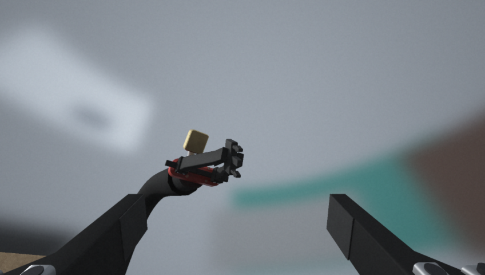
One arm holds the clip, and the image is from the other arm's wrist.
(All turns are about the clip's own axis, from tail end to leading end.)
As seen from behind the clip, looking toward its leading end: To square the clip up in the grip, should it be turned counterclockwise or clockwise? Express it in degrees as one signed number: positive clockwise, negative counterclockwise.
-19
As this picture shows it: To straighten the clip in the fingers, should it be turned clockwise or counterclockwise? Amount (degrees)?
clockwise, 19 deg
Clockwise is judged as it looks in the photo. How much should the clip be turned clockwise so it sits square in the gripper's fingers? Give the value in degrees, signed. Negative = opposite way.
19
